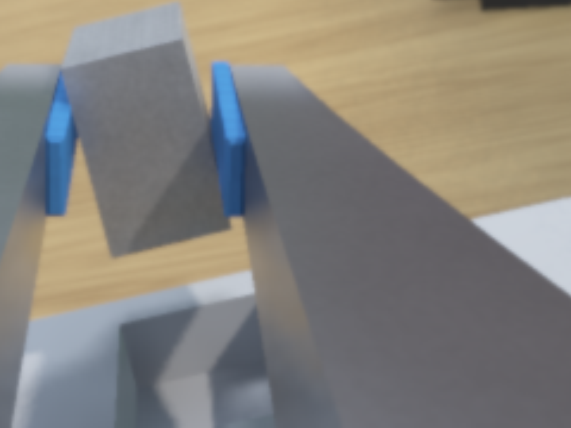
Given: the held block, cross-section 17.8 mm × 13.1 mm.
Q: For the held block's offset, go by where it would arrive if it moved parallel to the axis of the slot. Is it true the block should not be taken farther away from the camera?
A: Yes
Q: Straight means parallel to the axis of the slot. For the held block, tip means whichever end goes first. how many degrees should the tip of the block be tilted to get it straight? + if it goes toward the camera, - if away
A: -2°
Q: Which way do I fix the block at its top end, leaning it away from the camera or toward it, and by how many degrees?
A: Toward the camera, 2°
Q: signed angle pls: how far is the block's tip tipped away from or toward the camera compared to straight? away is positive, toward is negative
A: -2°
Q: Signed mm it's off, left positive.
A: -1.4 mm
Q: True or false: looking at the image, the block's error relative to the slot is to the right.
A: True
